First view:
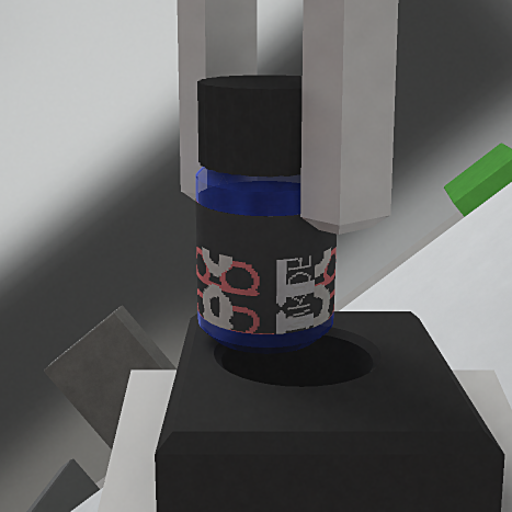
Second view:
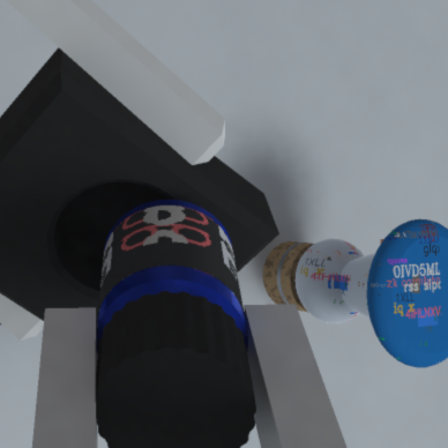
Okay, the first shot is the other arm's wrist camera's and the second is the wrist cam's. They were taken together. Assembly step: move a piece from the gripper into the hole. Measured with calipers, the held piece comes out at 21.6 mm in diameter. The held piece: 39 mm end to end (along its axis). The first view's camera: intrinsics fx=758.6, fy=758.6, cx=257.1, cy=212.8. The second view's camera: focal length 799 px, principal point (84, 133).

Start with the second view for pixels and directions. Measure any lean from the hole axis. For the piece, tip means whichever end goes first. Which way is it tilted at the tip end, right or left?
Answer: right

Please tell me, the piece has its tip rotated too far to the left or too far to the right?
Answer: Too far to the right.

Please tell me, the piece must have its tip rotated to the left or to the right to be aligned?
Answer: To the left.

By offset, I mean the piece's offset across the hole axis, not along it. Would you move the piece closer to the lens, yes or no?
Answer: Yes

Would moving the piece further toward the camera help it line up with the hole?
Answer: Yes

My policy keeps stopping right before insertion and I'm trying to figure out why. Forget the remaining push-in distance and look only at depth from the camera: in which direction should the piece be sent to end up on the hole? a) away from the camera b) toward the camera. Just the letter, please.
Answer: b

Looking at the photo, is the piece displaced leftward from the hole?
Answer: No

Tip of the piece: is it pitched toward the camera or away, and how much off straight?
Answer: Away, 2.9°
